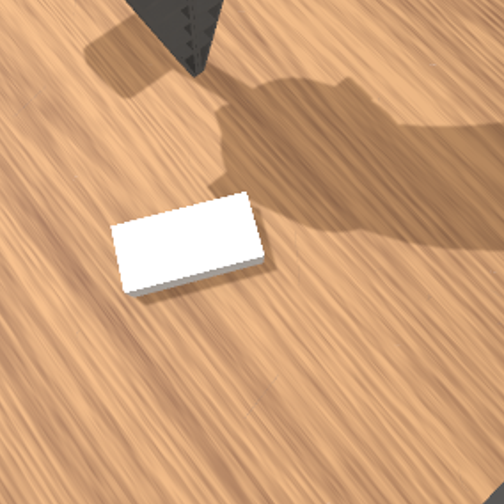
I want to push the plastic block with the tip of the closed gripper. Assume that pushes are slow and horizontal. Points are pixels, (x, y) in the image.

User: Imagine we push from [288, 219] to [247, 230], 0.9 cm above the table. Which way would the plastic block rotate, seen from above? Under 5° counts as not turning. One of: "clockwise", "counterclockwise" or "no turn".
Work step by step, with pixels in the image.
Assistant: In the image, it goes mostly left.
The center of mass is at [189, 245].
The push's line passes through the center of mass.
Pushing left, through the center of mass, slides it with almost no turn.
Answer: no turn
